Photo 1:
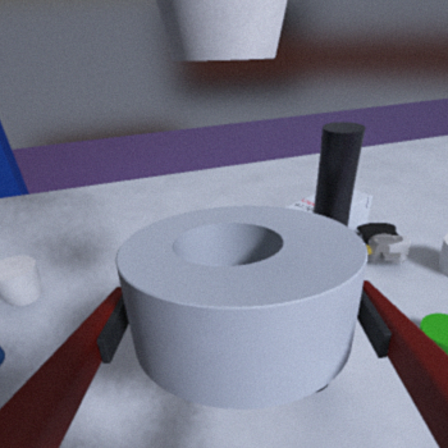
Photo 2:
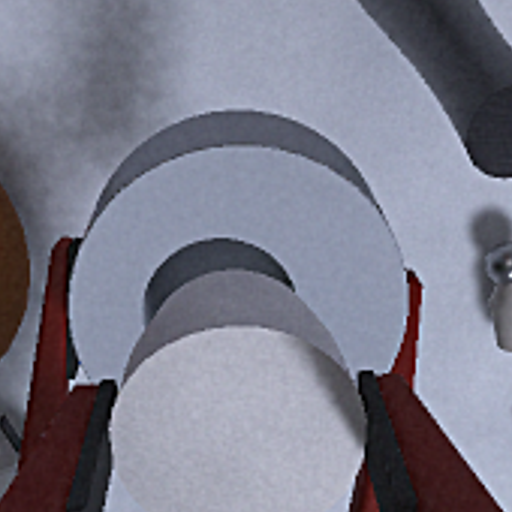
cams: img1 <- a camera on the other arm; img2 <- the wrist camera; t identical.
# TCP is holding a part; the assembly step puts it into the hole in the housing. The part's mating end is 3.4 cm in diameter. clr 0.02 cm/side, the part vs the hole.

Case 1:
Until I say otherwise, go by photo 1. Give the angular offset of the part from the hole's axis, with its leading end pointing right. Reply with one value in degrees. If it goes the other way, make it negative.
-1
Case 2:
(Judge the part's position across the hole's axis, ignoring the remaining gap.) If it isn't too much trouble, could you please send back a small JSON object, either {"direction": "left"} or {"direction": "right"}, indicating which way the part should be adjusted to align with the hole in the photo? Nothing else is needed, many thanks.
{"direction": "left"}
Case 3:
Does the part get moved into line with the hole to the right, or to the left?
left
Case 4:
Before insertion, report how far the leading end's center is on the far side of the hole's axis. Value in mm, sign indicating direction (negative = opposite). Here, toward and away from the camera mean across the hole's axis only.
+14
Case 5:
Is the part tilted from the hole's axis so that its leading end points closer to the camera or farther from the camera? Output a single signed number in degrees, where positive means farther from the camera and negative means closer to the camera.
+2
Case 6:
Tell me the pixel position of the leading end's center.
(223, 59)
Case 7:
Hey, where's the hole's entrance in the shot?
(227, 241)
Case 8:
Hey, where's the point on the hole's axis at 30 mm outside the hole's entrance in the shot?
(223, 136)
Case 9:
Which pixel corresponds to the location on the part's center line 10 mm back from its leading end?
(222, 12)
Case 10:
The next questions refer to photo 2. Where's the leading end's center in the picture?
(232, 349)
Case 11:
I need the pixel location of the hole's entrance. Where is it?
(219, 314)
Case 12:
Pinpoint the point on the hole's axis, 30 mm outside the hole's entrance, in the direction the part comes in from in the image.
(220, 377)
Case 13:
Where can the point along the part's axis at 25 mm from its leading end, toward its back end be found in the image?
(236, 432)
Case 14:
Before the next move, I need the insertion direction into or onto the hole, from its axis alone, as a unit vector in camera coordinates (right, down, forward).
[0.04, -0.54, 0.84]
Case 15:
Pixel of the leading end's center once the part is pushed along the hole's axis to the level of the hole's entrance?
(229, 251)
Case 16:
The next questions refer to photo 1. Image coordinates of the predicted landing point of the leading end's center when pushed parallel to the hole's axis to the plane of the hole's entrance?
(230, 225)
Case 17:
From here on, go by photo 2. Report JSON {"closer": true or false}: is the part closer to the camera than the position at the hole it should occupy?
{"closer": true}
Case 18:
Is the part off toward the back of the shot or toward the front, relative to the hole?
Toward the front
